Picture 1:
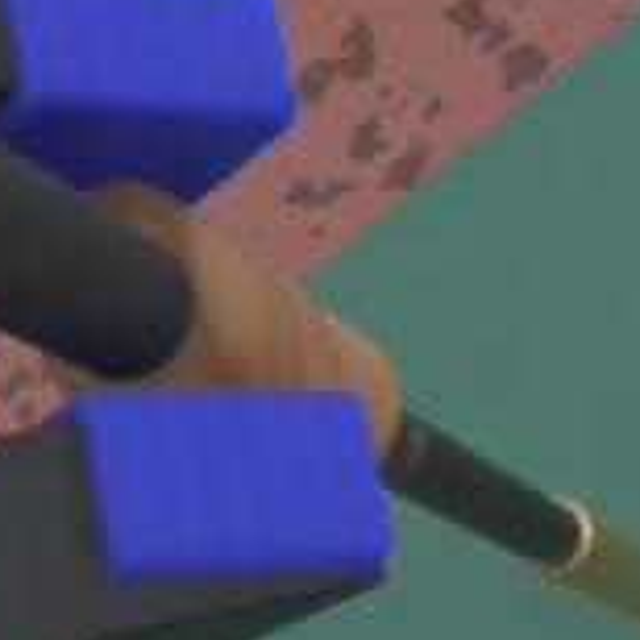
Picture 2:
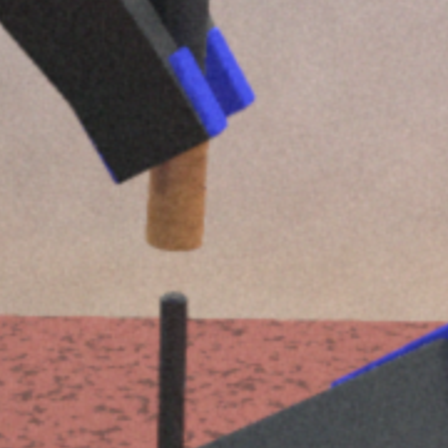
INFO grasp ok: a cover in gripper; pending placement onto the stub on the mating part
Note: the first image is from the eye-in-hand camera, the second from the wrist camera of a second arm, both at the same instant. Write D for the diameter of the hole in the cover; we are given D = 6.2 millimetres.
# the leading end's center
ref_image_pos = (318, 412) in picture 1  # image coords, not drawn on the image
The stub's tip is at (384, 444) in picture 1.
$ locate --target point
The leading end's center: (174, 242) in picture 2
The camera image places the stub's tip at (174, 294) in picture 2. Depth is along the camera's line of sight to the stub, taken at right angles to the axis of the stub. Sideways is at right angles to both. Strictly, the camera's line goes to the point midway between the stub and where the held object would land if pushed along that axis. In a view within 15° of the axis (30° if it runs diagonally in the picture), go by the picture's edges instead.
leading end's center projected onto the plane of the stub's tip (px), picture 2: (172, 294)
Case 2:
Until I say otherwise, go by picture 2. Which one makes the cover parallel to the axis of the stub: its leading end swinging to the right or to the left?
right
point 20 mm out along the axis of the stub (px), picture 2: (176, 199)
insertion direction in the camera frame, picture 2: [-0.07, 0.96, 0.29]
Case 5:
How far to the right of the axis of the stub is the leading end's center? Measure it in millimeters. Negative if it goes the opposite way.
-0.2
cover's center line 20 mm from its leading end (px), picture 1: (198, 347)
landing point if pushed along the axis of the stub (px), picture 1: (381, 446)
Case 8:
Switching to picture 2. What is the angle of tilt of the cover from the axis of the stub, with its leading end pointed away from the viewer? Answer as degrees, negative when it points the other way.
4
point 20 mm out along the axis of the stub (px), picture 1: (264, 379)
